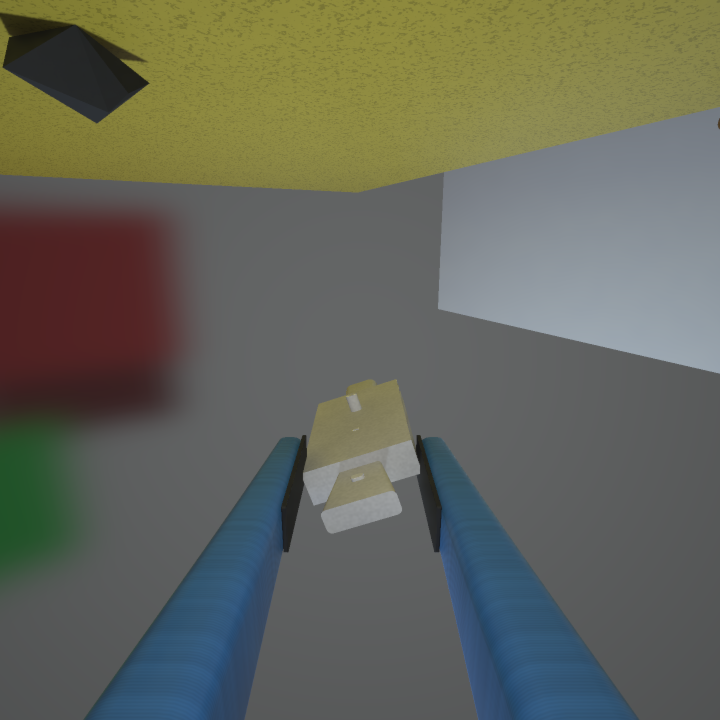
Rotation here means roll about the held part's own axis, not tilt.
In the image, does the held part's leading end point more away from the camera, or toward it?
Away

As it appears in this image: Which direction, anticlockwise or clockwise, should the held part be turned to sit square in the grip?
Clockwise

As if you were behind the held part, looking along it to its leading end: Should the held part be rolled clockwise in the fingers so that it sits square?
Yes

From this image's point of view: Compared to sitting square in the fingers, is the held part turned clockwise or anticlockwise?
Anticlockwise

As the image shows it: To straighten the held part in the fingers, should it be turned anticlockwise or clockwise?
Clockwise
